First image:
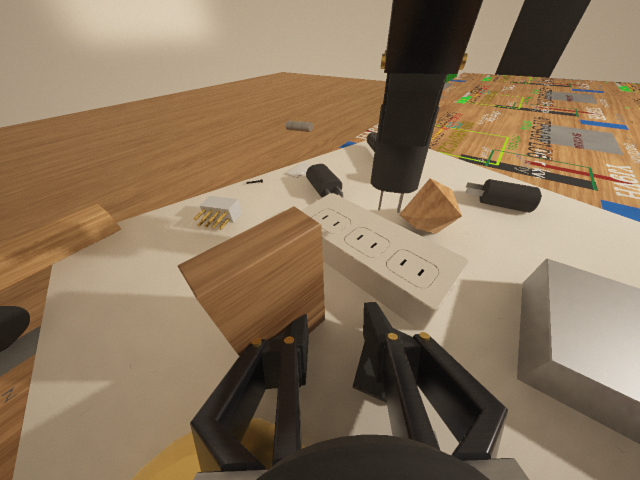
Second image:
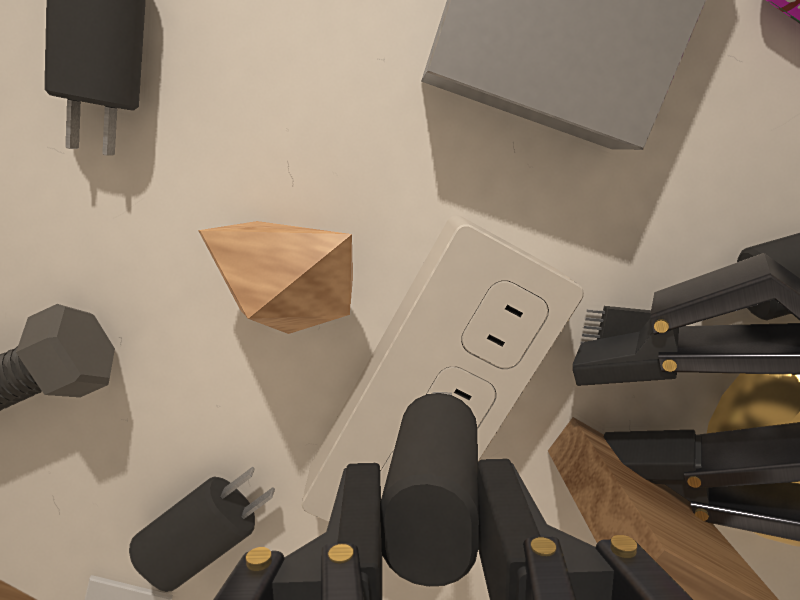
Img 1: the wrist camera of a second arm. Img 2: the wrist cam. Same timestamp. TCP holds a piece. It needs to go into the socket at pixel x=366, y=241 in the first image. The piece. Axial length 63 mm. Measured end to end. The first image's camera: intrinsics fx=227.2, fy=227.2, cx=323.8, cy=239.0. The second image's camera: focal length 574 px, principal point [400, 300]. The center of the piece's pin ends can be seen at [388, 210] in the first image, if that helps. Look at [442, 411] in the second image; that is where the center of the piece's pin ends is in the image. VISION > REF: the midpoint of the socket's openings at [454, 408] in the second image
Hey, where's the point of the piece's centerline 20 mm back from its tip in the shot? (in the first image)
[394, 181]
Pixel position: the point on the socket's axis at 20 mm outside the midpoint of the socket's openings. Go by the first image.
[369, 220]
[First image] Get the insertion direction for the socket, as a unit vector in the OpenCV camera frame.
[0.02, 0.73, 0.69]
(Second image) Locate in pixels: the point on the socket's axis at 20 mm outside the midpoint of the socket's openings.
[461, 434]
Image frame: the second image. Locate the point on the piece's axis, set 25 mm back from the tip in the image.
[437, 450]
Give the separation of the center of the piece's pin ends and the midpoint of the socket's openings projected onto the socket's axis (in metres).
0.0254 m
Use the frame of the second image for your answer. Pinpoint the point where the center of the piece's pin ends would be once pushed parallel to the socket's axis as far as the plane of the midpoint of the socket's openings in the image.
[435, 380]
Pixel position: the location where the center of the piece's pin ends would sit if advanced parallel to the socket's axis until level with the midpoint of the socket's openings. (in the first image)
[382, 237]
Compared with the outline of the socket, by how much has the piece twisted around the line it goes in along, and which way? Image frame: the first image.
Anticlockwise, 30°.
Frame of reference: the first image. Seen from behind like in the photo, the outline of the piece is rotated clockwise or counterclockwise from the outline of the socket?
counterclockwise
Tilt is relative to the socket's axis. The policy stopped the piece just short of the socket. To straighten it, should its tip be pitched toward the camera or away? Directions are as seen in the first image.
Its tip should be pitched away from the camera.
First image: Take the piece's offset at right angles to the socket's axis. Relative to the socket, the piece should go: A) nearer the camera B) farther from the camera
A
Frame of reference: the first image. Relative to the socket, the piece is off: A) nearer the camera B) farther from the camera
B
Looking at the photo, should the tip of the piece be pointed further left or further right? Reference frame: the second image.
It should be pointed further left.
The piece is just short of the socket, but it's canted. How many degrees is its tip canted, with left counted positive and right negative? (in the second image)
-8°
